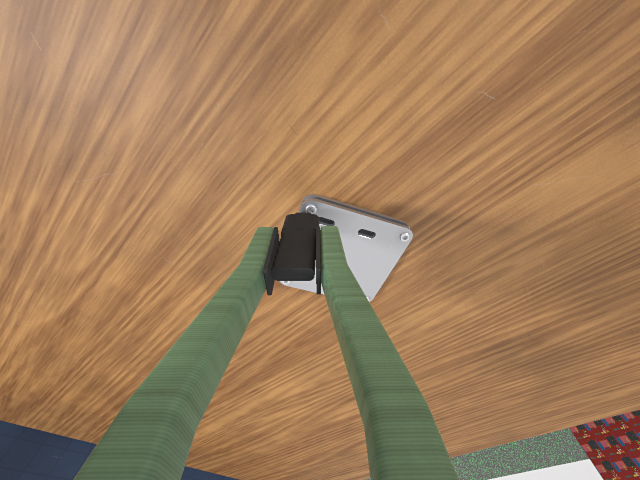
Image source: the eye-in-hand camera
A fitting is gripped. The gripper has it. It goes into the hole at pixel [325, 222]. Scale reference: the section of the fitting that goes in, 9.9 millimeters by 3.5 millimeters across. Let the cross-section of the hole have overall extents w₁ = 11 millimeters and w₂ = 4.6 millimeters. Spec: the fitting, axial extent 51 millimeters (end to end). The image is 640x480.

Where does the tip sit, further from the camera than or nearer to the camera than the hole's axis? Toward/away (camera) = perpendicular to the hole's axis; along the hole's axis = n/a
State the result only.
Nearer
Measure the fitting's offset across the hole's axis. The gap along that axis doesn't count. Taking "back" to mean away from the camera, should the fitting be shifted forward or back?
back
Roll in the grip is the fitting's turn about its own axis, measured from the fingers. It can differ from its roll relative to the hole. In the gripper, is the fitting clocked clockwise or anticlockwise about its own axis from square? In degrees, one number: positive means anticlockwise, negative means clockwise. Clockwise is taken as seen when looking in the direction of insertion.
0
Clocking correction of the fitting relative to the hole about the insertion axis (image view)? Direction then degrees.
CW 19 deg
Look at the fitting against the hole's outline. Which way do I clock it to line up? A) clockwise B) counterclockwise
A
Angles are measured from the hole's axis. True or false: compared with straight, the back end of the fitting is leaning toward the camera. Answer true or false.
true
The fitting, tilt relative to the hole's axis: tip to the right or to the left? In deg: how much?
1° right
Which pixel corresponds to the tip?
(303, 215)
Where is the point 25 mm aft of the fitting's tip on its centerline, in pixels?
(299, 238)
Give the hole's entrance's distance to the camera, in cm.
15.0 cm
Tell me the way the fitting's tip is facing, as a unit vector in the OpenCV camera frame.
[0.03, -0.53, 0.85]
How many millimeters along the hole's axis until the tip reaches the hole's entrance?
3 mm
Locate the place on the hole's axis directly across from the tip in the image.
(325, 225)
